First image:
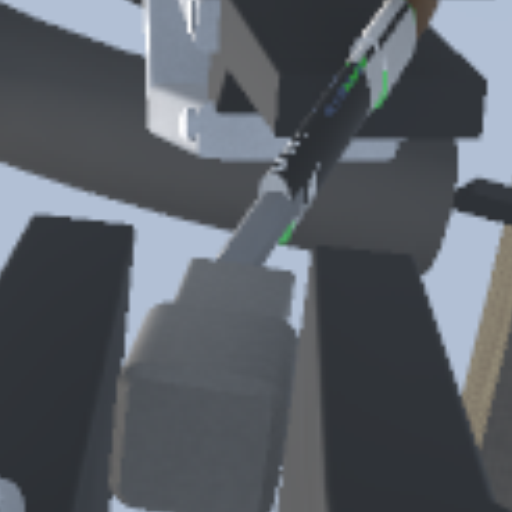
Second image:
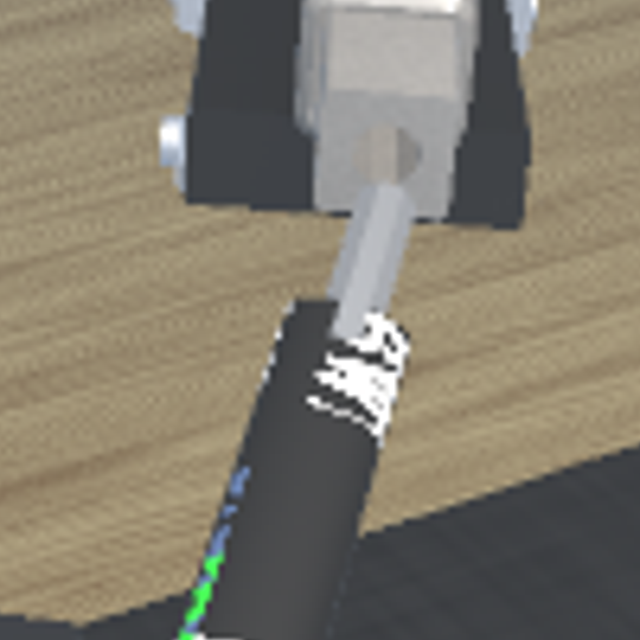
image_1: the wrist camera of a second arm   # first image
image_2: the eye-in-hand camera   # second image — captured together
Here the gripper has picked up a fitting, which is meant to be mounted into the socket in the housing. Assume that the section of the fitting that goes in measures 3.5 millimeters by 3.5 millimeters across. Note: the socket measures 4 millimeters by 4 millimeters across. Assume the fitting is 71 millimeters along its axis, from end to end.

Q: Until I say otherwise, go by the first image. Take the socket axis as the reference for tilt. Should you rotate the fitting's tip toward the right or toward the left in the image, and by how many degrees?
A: Toward the right, 10°
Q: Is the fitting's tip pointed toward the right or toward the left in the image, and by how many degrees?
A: Toward the left, 10°
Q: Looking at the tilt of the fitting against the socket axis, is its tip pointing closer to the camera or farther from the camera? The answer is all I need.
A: farther
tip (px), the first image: [235, 267]
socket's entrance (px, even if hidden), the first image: [237, 312]
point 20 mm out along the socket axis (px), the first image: [263, 226]
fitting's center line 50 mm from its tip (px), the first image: [387, 44]
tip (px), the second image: [385, 205]
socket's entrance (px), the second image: [386, 154]
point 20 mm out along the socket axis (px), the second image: [386, 318]
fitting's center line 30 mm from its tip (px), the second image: [273, 570]
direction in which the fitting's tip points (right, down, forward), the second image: [0.22, -0.67, 0.71]
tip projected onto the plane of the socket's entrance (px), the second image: [385, 136]
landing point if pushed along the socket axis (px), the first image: [221, 308]
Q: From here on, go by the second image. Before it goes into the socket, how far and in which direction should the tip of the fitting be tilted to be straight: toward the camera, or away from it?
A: 11° away from the camera
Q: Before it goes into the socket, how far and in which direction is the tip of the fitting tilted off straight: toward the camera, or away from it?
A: 11° toward the camera
